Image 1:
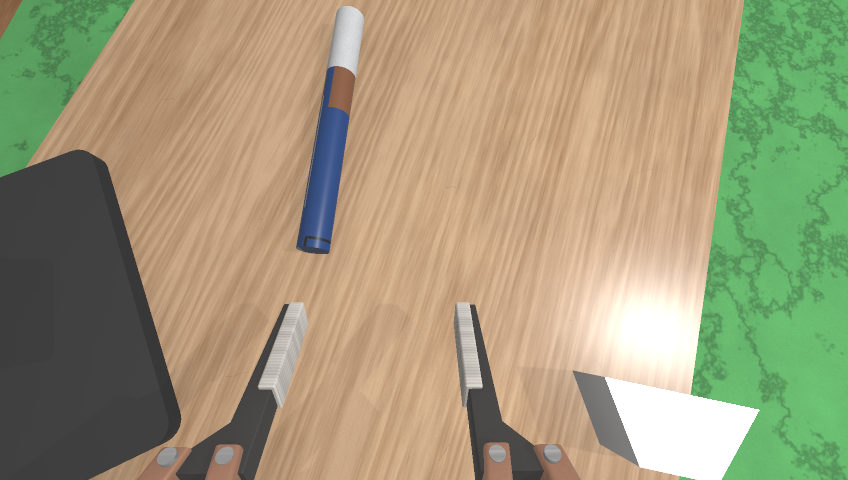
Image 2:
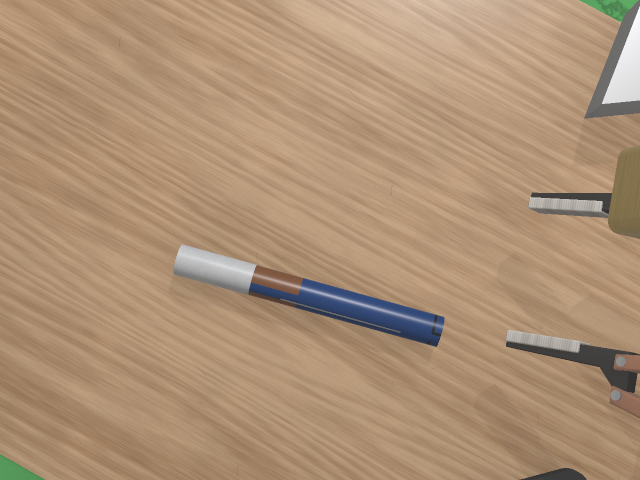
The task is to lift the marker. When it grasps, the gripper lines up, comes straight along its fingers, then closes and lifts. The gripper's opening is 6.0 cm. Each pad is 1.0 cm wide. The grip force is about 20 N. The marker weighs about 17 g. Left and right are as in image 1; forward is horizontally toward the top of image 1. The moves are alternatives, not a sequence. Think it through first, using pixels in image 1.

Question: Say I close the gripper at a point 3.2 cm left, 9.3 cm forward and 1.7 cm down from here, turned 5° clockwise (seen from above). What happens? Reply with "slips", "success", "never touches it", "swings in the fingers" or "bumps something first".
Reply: Open fingertips: (266, 123) and (383, 134)
Their height above the table: 1.7 cm
Way in: clear.
The fingers overlap it by 0.4 cm from their tips.
They meet a corner or a slope.
That's too steep for friction to hold.
Answer: slips

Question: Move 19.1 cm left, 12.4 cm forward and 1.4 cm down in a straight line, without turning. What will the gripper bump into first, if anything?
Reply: Path of the gripper's tip: (380, 312) to (15, 68)
Height above the table: 3.4 cm to 2.0 cm
Nothing is in the way.
Answer: Nothing

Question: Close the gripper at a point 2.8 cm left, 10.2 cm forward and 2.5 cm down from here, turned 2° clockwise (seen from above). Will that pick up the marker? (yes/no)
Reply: Open fingertips: (280, 119) and (393, 124)
Their height above the table: 0.9 cm
Way in: clear.
The fingers overlap it by 1.6 cm from their tips.
Width at the pads: 1.5 cm
Once gripped, the pads press on it head-on.
Weight: about 17 g
Center of mass: (333, 123)
The pads can hold that.
Answer: yes

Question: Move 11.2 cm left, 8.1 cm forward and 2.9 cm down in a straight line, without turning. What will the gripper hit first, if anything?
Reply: Path of the gripper's tip: (380, 312) to (177, 159)
Height above the table: 3.4 cm to 0.5 cm
After 7.7 cm, a finger hits the marker at (322, 230).
Answer: The marker

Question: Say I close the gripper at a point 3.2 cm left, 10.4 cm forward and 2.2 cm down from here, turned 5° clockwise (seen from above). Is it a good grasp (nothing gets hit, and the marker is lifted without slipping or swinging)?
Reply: Open fingertips: (273, 111) and (385, 121)
Their height above the table: 1.1 cm
Way in: clear.
The fingers overlap it by 1.3 cm from their tips.
Width at the pads: 1.5 cm
Once gripped, the pads press on it head-on.
Weight: about 17 g
Center of mass: (333, 123)
The pads can hold that.
Answer: Yes

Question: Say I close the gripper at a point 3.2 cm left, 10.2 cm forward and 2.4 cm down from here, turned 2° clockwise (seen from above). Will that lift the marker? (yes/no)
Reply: Open fingertips: (273, 119) and (386, 124)
Their height above the table: 1.0 cm
Way in: clear.
The fingers overlap it by 1.5 cm from their tips.
Width at the pads: 1.5 cm
Once gripped, the pads press on it head-on.
Weight: about 17 g
Center of mass: (333, 123)
The pads can hold that.
Answer: yes
